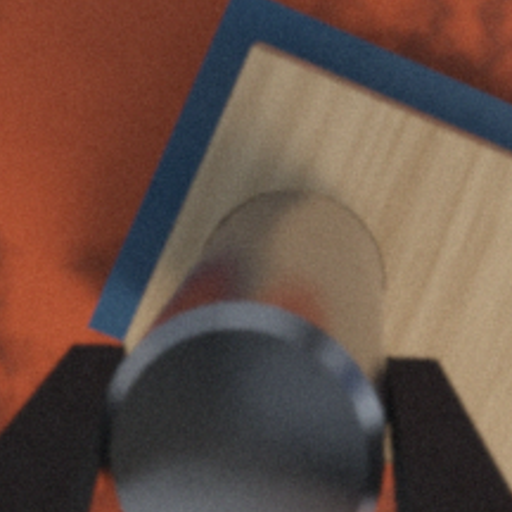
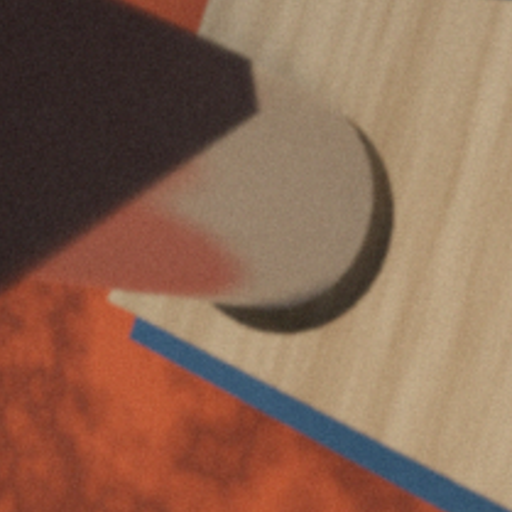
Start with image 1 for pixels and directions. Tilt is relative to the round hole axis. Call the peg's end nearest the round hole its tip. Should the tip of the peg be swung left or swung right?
It should be swung left.
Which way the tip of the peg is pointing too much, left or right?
It points too much to the right.
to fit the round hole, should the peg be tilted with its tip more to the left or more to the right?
left
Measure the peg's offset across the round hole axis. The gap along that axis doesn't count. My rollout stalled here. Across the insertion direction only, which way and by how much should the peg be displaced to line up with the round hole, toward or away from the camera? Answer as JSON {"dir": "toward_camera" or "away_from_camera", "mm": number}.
{"dir": "away_from_camera", "mm": 2}
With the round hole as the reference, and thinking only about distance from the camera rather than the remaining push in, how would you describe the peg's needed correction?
Further from the camera
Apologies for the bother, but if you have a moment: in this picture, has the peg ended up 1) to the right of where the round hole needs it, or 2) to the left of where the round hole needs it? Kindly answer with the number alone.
1
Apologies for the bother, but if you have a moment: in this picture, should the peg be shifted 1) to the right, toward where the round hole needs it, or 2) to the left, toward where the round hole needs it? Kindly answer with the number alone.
2
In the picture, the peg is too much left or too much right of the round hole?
Too much right
